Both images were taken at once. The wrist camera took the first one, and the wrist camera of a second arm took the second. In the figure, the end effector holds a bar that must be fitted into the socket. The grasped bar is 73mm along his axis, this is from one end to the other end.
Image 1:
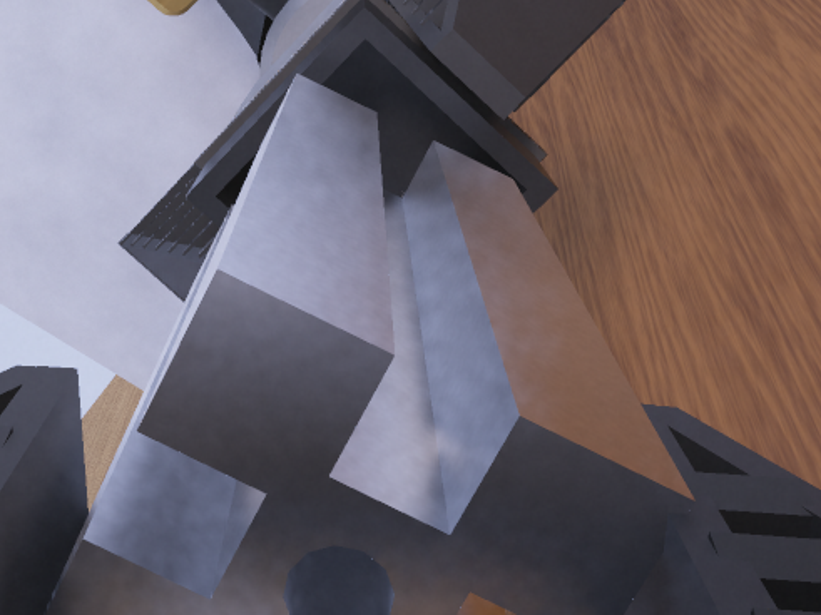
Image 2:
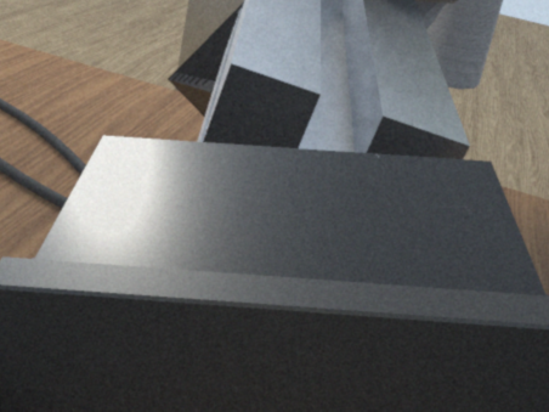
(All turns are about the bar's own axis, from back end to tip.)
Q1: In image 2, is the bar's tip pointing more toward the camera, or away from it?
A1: Toward
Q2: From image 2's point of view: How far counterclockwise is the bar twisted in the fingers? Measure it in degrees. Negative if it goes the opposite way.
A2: 24
